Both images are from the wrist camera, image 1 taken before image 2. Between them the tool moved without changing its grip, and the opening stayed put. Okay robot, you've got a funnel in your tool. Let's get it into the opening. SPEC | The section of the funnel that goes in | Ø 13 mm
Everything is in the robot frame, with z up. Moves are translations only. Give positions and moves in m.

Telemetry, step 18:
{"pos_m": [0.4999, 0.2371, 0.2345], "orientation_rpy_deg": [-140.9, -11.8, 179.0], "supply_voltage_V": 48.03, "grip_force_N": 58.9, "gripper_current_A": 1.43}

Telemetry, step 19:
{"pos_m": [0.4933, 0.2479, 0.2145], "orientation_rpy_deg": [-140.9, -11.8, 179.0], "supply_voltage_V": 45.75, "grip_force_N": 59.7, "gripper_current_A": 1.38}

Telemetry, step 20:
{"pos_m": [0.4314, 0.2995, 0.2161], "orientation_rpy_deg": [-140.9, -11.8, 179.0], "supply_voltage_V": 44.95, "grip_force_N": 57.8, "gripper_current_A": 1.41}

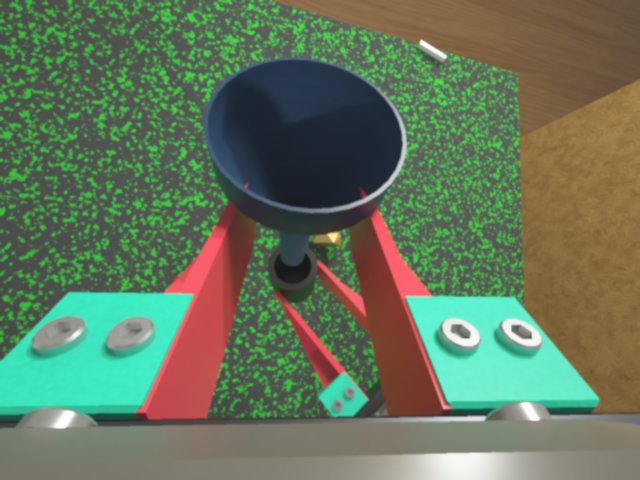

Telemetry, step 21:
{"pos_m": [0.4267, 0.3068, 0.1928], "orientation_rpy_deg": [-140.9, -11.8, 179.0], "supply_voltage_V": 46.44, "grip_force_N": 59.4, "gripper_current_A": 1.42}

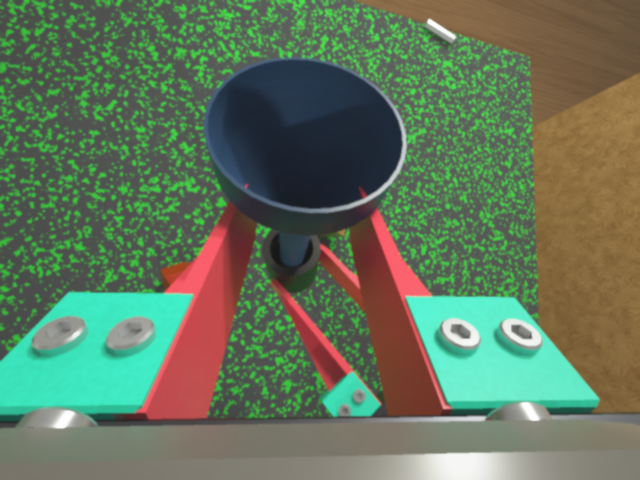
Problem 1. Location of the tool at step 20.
[0.4314, 0.2995, 0.2161]
